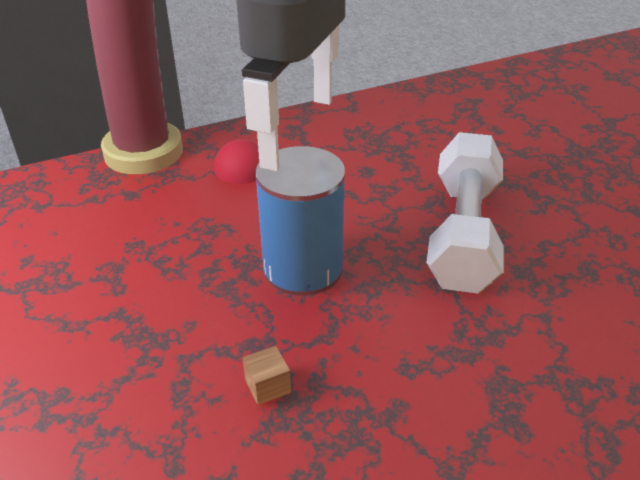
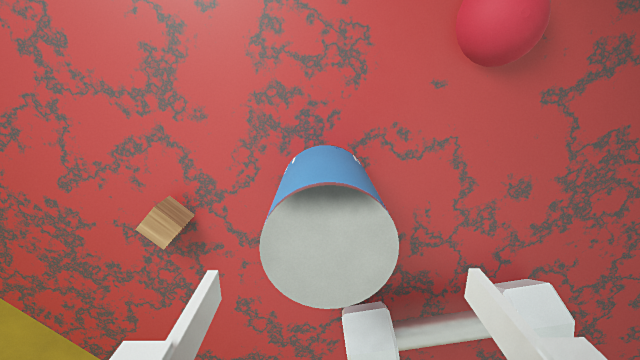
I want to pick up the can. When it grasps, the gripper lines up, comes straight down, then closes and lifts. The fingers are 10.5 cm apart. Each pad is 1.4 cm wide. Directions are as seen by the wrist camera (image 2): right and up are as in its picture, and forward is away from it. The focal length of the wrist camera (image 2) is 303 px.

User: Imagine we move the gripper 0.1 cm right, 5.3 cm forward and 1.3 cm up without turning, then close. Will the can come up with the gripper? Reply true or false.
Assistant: true

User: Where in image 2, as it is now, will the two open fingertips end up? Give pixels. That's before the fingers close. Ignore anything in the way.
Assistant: (250, 233) and (425, 231)

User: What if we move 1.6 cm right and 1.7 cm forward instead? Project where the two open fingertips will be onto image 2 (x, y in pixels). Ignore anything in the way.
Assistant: (264, 272) and (481, 270)

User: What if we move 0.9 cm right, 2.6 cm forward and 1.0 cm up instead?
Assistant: (253, 247) and (458, 246)
